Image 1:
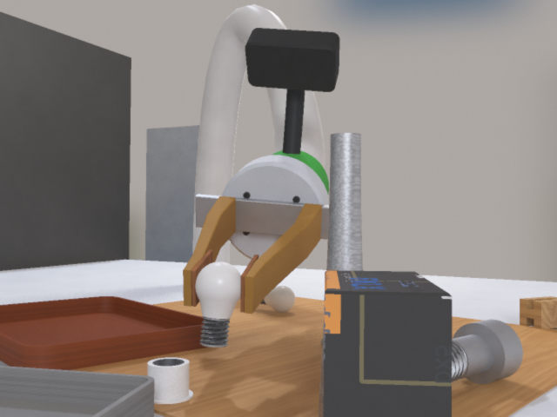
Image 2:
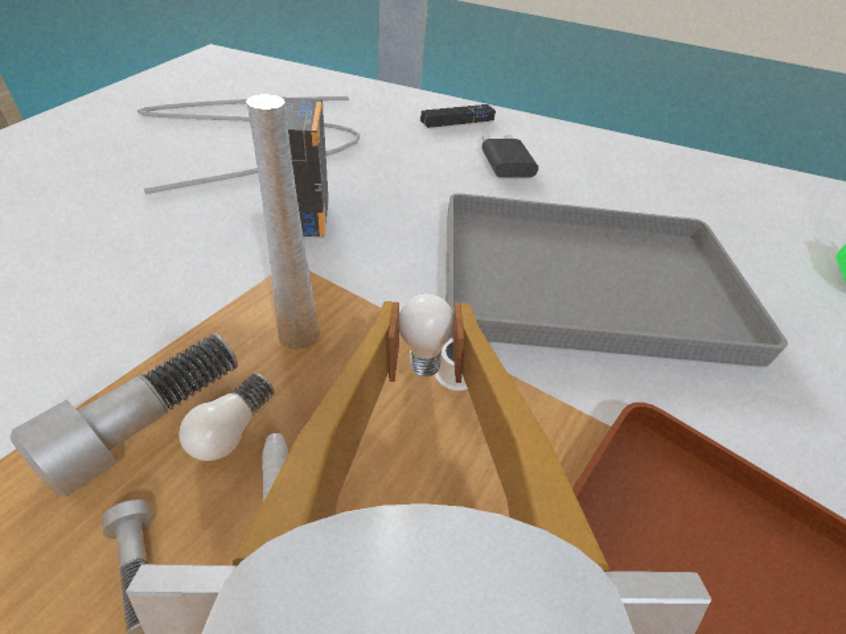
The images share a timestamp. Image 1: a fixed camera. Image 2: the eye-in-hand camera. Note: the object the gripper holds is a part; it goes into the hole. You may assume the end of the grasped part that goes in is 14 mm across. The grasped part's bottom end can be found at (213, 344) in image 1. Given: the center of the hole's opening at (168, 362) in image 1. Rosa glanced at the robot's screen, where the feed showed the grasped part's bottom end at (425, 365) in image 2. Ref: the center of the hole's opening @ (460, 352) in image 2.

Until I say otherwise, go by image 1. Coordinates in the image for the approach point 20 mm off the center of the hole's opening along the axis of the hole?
(168, 319)
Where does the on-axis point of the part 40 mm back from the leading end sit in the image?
(221, 263)
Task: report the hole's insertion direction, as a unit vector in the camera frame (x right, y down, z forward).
[-0.01, 1.00, -0.01]
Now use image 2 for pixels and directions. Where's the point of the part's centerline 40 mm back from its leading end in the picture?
(426, 303)
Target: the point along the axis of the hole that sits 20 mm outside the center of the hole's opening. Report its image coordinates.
(466, 323)
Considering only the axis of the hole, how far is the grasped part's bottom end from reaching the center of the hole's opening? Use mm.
5.9 mm
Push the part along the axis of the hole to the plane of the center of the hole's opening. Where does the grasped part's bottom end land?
(424, 373)
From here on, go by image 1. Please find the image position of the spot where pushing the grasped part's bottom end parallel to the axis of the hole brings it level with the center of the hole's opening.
(213, 356)
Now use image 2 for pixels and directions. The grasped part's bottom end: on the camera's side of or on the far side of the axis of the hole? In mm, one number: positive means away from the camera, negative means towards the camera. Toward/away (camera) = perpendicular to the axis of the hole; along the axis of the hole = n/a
-17.4
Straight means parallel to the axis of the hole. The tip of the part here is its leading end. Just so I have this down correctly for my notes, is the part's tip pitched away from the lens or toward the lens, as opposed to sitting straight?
Away
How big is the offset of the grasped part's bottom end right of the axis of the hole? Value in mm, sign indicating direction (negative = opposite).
-15.2
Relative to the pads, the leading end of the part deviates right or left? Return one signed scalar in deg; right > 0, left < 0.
0.0
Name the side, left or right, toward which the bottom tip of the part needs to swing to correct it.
left
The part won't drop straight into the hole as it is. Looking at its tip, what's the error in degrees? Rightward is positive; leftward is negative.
+4.1°
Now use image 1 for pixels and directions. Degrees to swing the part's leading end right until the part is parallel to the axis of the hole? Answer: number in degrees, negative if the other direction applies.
4.9
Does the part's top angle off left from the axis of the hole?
No
